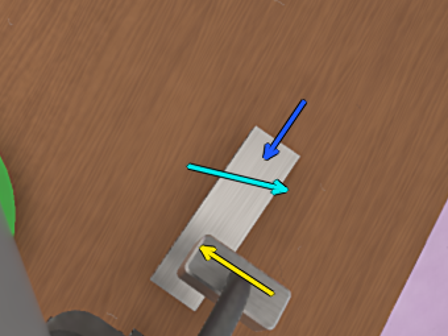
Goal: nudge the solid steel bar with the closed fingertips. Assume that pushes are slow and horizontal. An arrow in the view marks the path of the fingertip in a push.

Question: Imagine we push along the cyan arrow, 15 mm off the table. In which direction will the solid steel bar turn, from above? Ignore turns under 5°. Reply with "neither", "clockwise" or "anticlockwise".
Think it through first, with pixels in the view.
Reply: The push goes from [189, 166] to [285, 189].
In the view, it goes mostly right.
The center of mass is at [224, 217].
The push's line passes above the center of mass.
Pushing right, above the center of mass, turns it clockwise.
Answer: clockwise
